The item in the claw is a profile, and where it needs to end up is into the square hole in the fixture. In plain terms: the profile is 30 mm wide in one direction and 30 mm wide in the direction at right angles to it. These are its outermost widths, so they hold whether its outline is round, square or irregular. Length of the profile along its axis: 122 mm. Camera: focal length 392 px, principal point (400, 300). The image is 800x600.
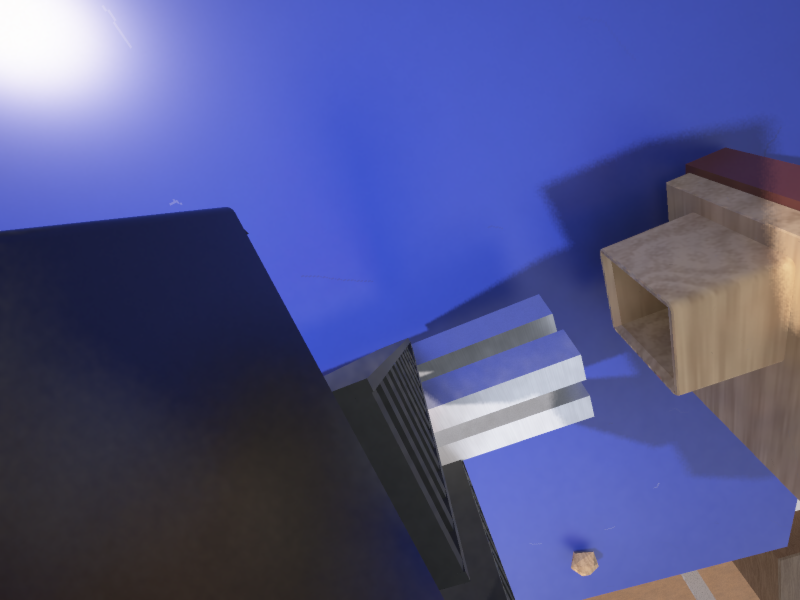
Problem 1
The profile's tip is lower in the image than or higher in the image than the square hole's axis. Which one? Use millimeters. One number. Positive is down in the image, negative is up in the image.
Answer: 2.5

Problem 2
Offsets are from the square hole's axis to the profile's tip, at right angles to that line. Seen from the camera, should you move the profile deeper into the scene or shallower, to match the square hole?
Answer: Deeper

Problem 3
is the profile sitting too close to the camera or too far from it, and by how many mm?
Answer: too close to the camera, 2.6 mm

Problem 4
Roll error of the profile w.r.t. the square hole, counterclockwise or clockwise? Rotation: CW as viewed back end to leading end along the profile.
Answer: clockwise

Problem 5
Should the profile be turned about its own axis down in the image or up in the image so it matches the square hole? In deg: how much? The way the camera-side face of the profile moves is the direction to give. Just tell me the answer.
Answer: up, 4°

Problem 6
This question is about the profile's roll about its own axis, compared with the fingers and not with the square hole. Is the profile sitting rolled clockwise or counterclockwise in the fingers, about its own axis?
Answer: clockwise
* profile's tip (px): (565, 353)
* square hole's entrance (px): (636, 319)
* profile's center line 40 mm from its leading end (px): (451, 394)
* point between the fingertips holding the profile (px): (417, 393)
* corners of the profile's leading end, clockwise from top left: (538, 294), (580, 354), (594, 416), (554, 352)
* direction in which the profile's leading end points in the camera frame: [0.91, -0.38, -0.16]
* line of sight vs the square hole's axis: 71°
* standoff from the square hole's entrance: 25.0 mm
